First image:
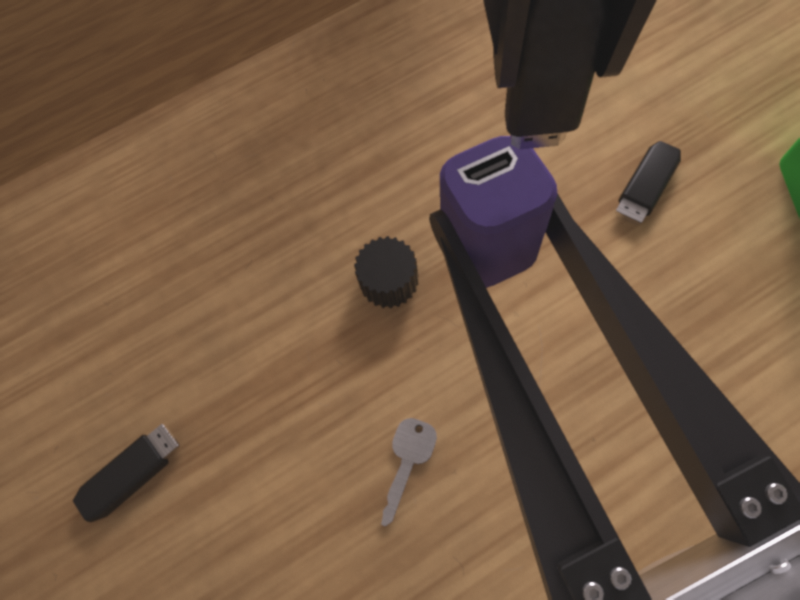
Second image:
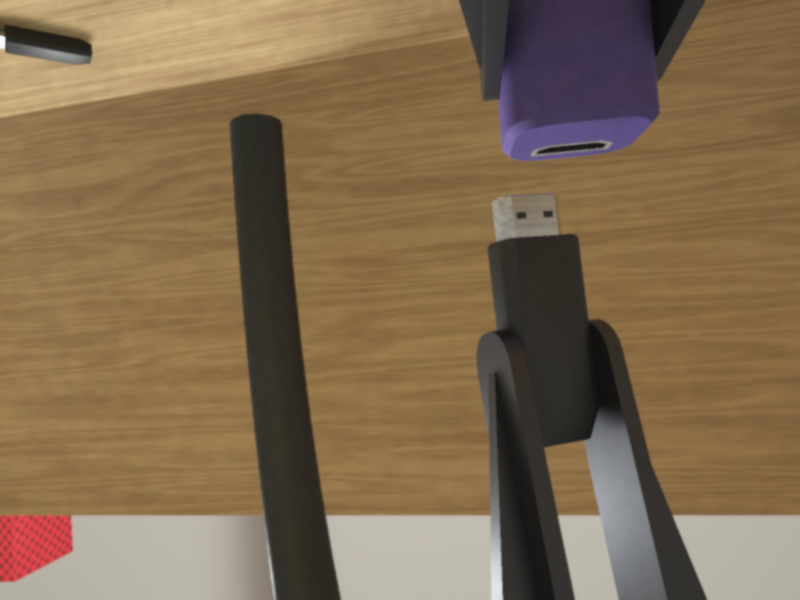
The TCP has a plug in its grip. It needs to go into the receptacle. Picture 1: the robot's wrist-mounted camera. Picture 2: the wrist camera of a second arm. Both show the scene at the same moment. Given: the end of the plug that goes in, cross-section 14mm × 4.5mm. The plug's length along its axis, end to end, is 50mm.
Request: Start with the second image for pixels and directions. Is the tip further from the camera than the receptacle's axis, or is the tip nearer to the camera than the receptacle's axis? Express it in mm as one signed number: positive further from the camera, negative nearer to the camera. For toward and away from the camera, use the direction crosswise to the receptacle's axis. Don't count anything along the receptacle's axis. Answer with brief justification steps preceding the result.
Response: The second image: tip at (526, 196), receptacle at (571, 147)
The first image: tip at (537, 141), receptacle at (489, 167)
Let g be the gap along the axis, d the offset away from the second image's camera, and s the offset to the right in the second image
s ≈ -9.9 mm
In the second image it looks 8.4 mm out along the axis: 0.97 g + 0.26 d + 0.01 s = 8.4
In the first image it looks 11.7 mm across the axis (right is positive): -0.68 d - 0.73 s = 11.7
Solving: g = 10.5 mm, d = -6.6 mm
Answer: -6.6

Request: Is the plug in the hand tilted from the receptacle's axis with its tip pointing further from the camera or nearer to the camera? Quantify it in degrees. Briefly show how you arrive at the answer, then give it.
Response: If it were straight, the plug would be seen about 79° from end-on
It's seen about 79° from end-on
Its rear end leans 79 - 79 = 0°
Answer: 0°

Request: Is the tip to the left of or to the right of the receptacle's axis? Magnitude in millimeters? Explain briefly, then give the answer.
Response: Tip at (526, 196), receptacle at (571, 147)
Gap along the axis ≈ 10.6 mm
Pushed straight in, it lands at (522, 146)
Its miss has a component of 48.7 px to the left
Scale that way ≈ 4.93 px/mm
Offset = 48.7 / 4.93 = 9.9 mm
Answer: Left, 9.9 mm

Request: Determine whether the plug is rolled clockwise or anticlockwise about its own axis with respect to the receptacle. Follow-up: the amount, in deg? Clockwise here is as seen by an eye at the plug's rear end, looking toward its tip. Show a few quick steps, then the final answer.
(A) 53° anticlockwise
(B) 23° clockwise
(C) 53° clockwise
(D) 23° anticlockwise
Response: Across its tip, its midline runs from (496, 197) to (556, 195)
Matched to the receptacle, that would run from (492, 201) to (561, 192)
So it's rolled about 23° clockwise
Answer: B

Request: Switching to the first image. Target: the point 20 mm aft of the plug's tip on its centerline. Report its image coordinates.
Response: (547, 88)

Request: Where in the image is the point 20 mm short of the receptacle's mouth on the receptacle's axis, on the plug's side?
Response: (494, 120)

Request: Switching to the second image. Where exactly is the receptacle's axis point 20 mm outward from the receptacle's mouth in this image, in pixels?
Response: (579, 240)

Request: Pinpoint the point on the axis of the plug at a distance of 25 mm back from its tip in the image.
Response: (541, 316)

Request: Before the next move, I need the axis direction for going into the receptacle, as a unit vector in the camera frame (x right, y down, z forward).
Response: [-0.07, -1.00, 0.04]

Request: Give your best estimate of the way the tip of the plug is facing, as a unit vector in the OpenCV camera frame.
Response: [-0.11, -0.99, 0.05]

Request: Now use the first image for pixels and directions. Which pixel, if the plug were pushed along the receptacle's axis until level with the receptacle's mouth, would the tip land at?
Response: (532, 164)
